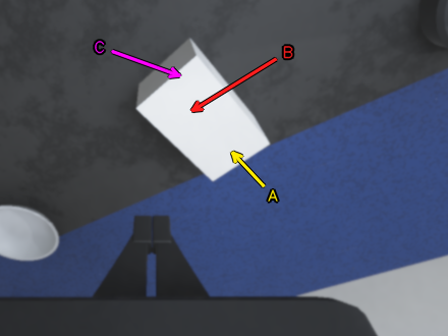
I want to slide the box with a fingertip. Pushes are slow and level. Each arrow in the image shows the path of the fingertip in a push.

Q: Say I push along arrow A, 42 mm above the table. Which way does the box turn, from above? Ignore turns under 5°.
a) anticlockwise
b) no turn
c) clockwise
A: b
